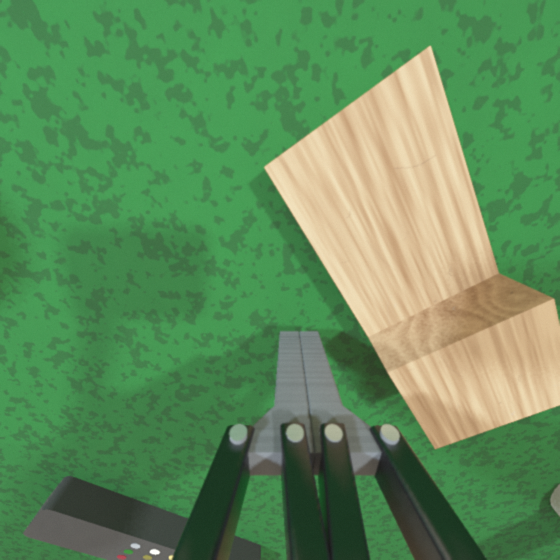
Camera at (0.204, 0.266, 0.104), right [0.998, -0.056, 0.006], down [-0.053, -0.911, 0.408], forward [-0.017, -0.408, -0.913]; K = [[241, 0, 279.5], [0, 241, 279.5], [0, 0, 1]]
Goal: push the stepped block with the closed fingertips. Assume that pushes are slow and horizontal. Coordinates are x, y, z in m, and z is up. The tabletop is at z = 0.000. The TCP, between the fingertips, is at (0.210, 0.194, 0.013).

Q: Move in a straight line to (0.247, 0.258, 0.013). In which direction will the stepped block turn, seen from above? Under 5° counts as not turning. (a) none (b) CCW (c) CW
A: c

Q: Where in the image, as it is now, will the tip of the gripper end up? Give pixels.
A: (400, 190)

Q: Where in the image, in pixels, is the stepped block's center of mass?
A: (428, 306)

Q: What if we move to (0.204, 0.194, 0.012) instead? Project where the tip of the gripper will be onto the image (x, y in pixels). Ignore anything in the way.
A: (287, 339)

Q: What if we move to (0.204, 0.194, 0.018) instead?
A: (287, 347)

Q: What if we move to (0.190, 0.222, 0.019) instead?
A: (249, 296)
